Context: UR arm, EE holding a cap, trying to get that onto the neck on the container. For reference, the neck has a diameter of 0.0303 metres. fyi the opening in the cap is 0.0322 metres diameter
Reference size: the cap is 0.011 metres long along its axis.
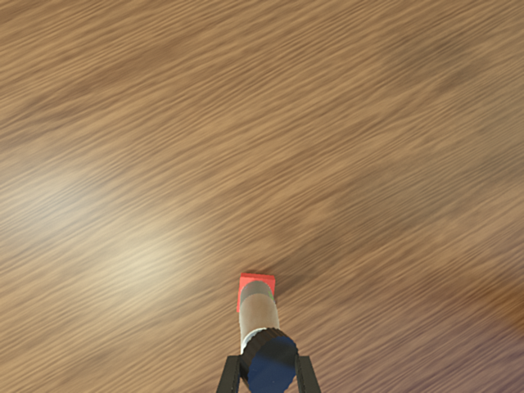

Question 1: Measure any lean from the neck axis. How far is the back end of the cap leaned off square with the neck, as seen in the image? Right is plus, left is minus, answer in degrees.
25.9°
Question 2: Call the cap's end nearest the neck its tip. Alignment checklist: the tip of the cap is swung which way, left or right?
left
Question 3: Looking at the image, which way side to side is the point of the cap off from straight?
Left
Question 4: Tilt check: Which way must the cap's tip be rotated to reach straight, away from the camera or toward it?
The tip must be rotated 3.9° away from the camera.
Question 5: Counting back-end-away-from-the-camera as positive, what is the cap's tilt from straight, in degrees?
3.9 degrees
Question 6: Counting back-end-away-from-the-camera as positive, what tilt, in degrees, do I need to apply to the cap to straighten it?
-3.9 degrees
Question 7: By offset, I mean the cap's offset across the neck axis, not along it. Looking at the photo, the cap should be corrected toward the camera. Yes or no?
No
